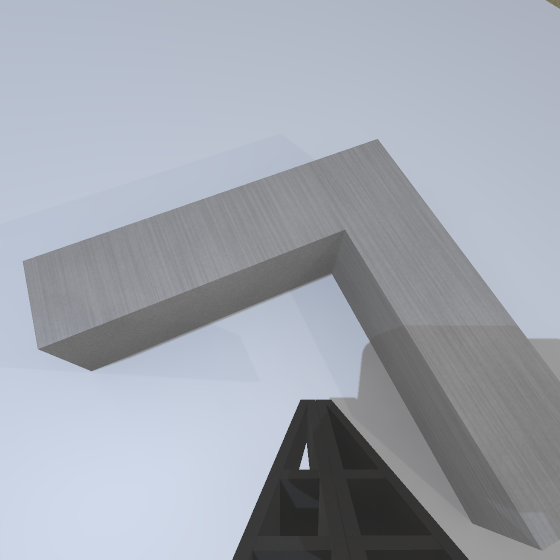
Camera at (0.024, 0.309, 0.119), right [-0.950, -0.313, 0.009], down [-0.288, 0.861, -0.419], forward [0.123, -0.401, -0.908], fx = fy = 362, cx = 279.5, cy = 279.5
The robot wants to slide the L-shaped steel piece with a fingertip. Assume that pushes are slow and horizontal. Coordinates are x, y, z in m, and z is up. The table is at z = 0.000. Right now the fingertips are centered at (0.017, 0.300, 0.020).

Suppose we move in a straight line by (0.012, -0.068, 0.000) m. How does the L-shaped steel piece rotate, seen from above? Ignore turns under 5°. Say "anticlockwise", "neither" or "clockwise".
neither

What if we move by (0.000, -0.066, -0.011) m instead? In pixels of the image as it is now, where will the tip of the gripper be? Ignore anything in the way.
(362, 234)
